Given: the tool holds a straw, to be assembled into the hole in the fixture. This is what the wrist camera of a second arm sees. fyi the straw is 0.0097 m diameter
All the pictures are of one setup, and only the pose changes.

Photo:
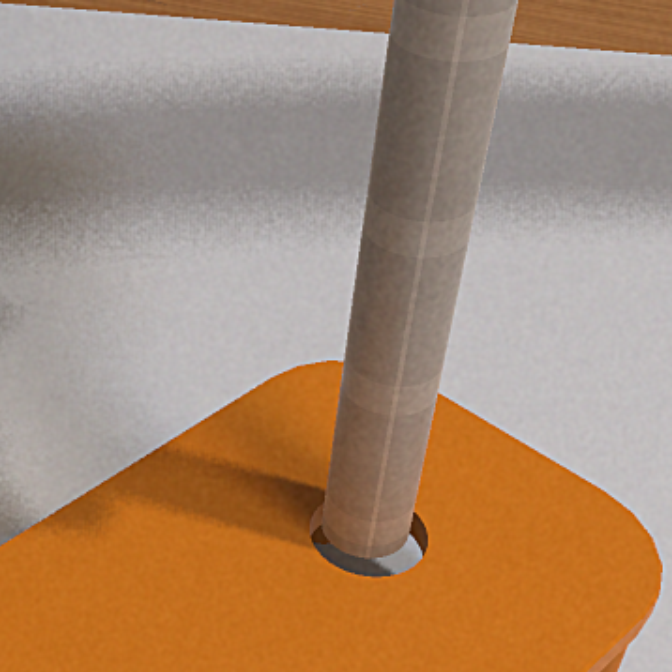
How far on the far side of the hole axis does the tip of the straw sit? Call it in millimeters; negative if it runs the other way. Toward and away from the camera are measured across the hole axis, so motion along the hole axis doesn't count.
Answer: 0.3
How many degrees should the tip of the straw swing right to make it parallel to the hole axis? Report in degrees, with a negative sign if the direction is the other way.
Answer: 0
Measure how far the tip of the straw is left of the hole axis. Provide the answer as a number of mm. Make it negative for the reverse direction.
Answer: 0.5

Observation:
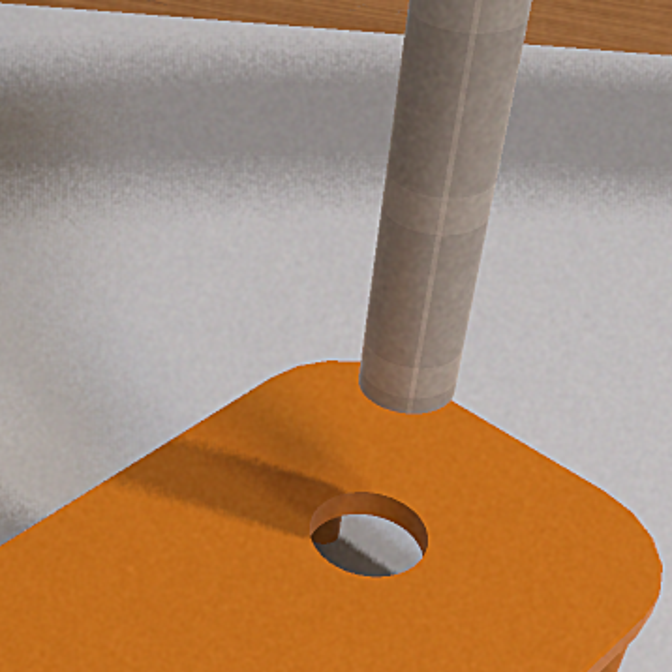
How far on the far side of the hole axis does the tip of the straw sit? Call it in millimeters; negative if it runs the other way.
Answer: 1.3
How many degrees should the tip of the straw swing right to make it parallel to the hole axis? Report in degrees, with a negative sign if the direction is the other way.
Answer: -1
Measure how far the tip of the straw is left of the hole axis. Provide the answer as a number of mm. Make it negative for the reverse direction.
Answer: -1.2

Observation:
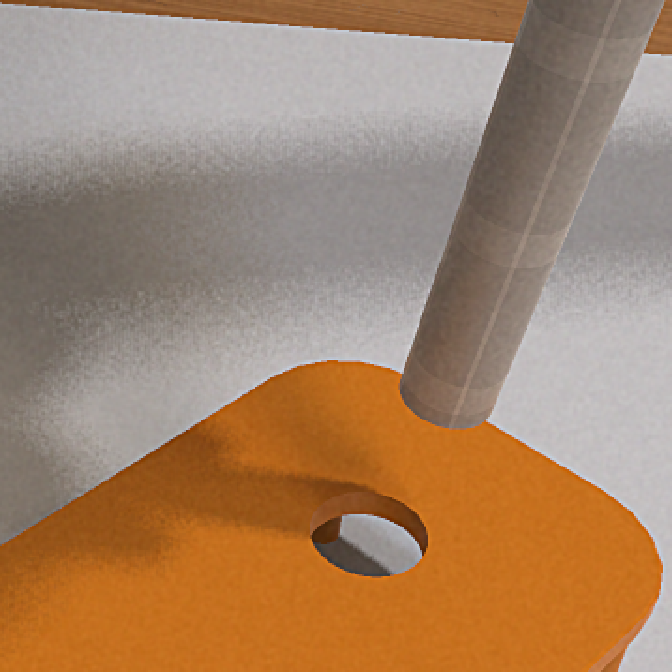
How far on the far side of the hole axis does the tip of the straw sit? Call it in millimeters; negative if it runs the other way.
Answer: 1.9
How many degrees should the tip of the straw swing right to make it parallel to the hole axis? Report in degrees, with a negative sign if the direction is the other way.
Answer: 6
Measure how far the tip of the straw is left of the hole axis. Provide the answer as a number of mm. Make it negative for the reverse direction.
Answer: -5.2

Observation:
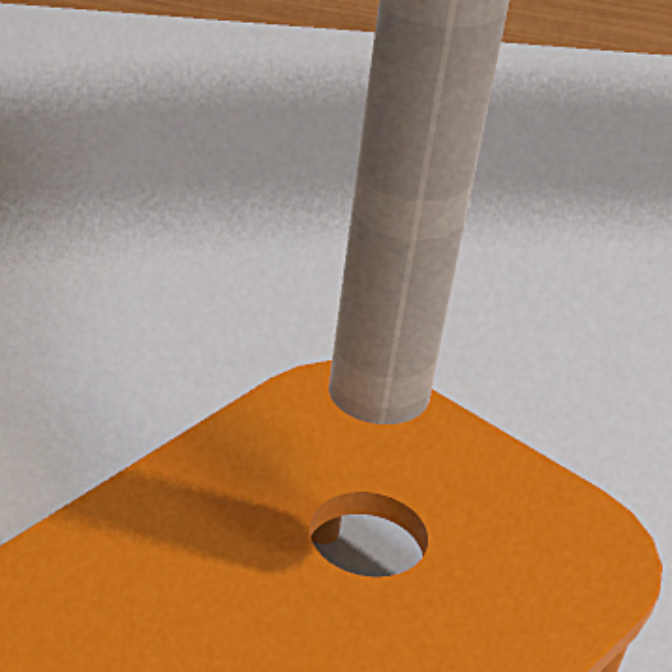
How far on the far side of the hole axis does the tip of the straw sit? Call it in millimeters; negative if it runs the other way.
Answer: -4.9
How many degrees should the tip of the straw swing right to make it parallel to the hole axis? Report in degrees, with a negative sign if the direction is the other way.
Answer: 0
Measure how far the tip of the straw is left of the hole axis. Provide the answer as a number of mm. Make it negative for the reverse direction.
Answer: 1.4

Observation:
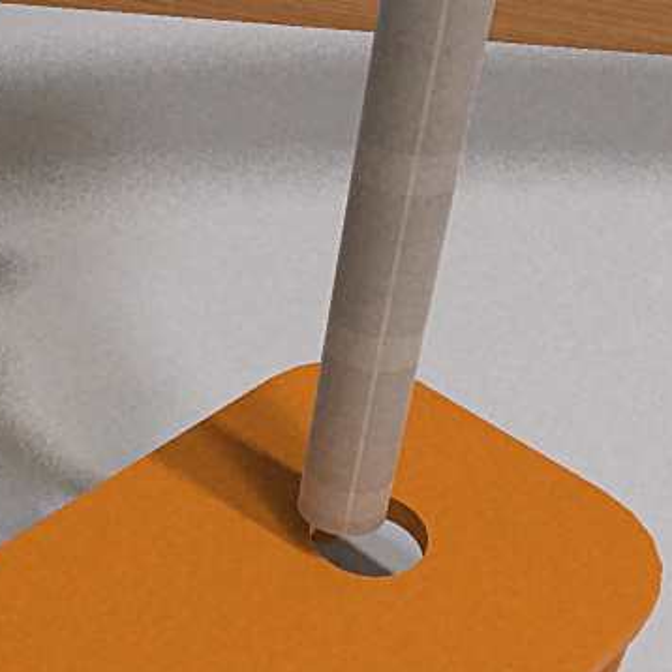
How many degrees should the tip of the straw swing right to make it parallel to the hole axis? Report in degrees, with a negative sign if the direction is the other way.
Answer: 1
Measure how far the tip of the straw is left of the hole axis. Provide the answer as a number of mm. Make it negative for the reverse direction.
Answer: 3.3

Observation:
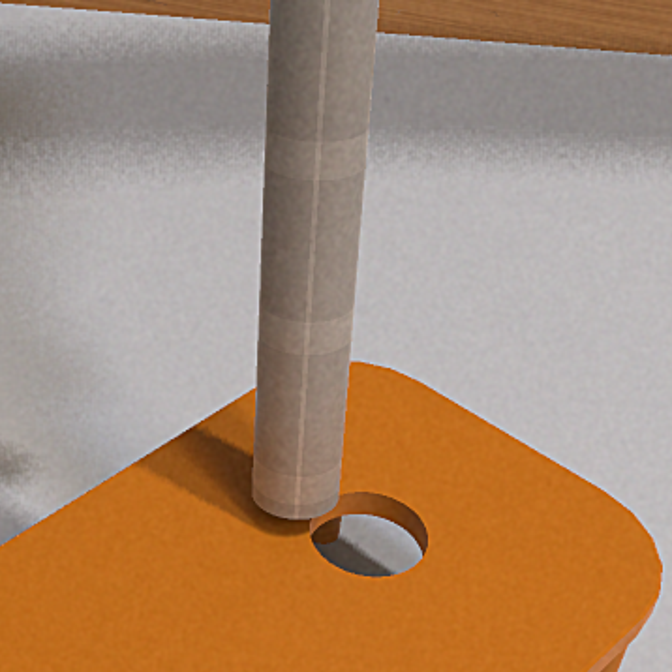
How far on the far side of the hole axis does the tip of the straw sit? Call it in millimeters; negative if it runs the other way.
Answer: 1.9
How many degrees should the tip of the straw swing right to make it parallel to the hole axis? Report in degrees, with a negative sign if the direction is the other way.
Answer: -3
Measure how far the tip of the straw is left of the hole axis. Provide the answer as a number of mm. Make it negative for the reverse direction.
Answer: 8.7

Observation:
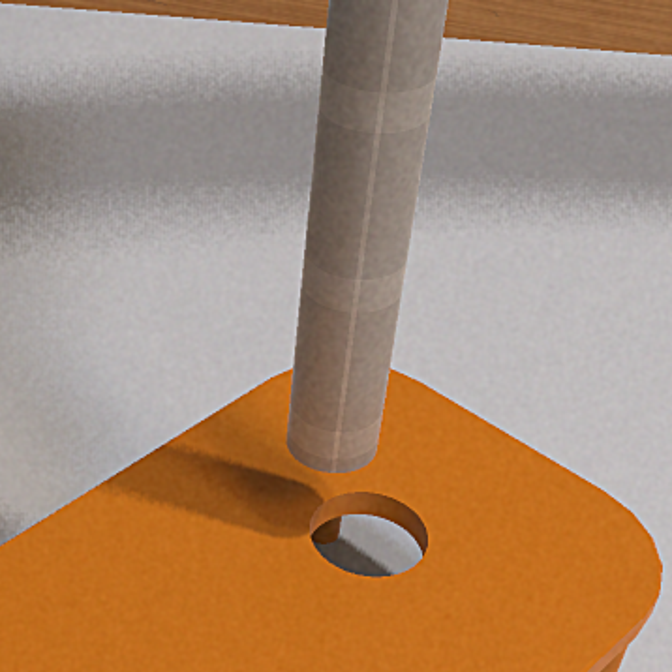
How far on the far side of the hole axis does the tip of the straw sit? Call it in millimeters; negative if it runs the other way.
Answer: 1.2
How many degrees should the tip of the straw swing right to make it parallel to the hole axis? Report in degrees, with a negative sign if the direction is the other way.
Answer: 0
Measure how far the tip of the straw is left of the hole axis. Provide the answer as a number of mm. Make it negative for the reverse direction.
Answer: 5.5

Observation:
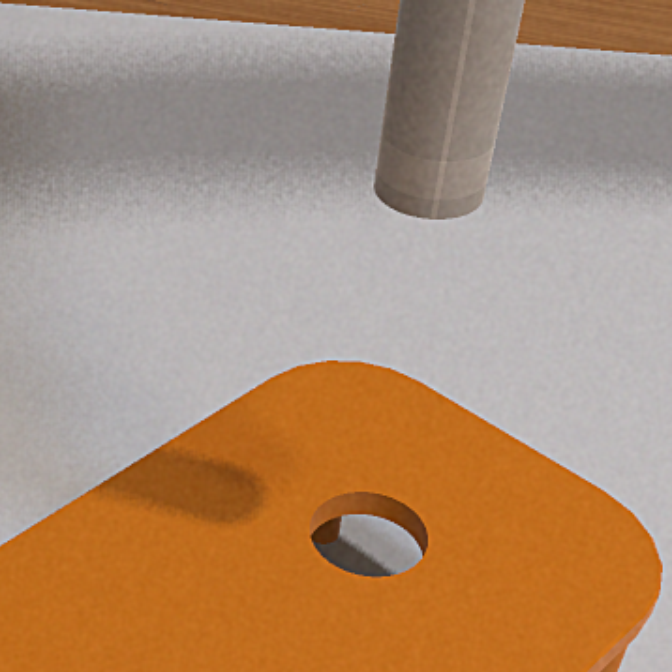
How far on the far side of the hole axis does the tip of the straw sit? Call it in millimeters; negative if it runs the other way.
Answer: 0.0
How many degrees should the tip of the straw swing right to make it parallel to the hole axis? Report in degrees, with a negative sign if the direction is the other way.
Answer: 0
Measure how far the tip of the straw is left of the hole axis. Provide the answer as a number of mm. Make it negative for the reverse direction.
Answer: 0.0
